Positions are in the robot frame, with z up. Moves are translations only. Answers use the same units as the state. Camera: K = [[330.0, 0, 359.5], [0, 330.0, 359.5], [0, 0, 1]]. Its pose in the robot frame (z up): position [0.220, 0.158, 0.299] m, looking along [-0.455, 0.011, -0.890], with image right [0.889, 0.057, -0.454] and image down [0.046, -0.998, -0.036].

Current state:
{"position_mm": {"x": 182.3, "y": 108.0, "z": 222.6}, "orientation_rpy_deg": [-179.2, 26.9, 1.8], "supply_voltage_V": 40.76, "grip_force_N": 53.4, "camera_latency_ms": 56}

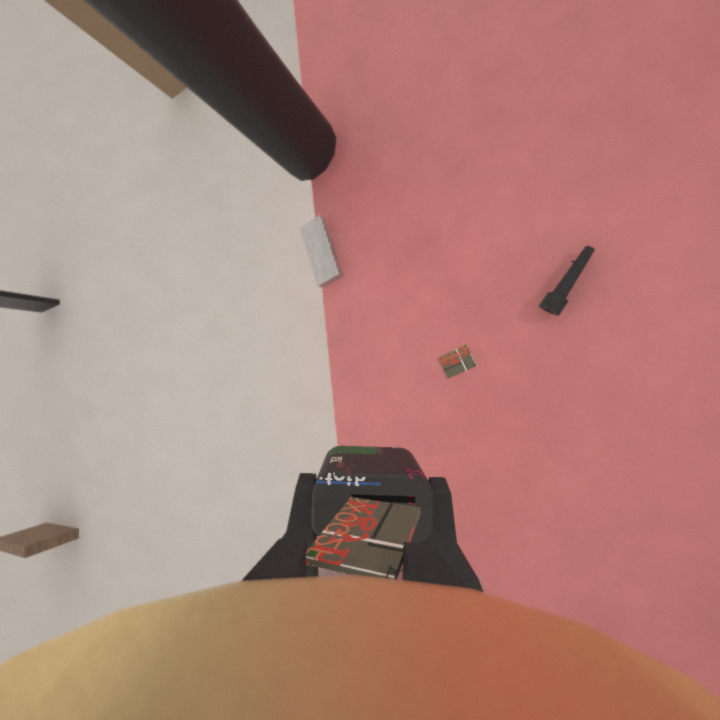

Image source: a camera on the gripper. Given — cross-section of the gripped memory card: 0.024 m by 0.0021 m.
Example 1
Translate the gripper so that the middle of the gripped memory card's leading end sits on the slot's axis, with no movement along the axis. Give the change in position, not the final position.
{"x": 1.0, "y": -4.6, "z": -0.4}
